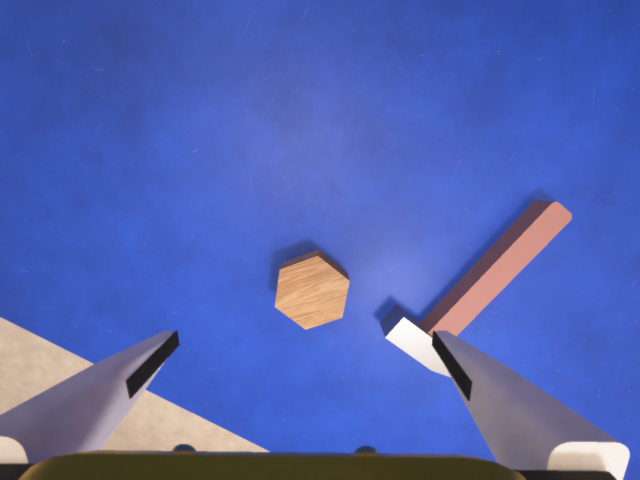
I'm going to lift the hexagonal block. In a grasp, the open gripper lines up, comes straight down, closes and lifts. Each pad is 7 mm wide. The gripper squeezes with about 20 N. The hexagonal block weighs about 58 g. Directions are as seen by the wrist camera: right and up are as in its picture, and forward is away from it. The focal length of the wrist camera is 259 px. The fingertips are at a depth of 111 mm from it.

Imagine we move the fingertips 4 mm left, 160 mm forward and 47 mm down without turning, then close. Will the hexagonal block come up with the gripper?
No

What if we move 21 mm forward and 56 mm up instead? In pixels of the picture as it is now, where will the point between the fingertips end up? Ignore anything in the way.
[306, 212]

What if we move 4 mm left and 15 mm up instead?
[293, 302]

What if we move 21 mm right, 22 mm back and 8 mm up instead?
[361, 337]

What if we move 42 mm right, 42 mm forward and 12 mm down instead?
[379, 331]

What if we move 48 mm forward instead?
[308, 308]

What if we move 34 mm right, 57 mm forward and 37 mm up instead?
[361, 247]

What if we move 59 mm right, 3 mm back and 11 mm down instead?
[444, 366]
